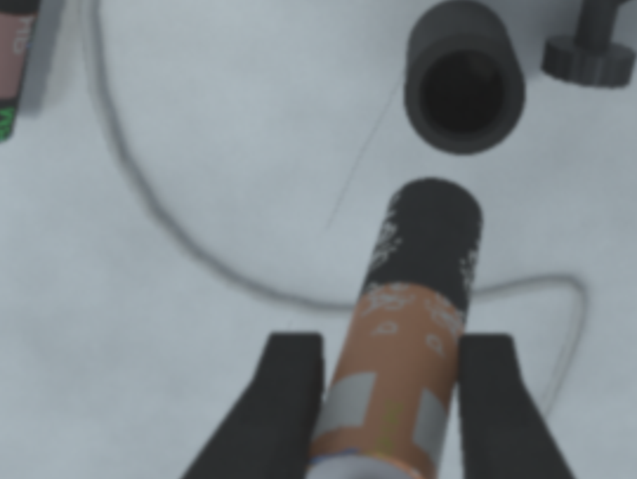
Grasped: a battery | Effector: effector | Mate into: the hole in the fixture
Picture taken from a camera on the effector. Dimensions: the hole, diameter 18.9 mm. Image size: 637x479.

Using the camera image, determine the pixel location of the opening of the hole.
[464, 96]
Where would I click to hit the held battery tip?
[435, 218]
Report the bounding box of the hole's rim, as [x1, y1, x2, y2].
[424, 55, 504, 135]
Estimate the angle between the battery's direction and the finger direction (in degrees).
19
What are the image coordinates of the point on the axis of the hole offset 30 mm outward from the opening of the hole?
[470, 138]
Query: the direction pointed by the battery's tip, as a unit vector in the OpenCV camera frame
[0.17, -0.67, 0.73]
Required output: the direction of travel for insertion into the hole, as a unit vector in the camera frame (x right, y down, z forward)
[0.02, -0.52, 0.85]
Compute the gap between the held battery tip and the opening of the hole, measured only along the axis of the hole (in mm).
54
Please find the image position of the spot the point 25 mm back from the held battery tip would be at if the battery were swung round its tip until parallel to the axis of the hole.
[437, 280]
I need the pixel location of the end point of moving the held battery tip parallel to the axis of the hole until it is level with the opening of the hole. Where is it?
[432, 126]
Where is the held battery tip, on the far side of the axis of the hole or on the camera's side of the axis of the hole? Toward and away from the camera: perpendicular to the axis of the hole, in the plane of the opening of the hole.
far side
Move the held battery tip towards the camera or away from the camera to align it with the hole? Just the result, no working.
towards
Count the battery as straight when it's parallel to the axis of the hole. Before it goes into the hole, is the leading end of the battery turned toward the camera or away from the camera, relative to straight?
toward
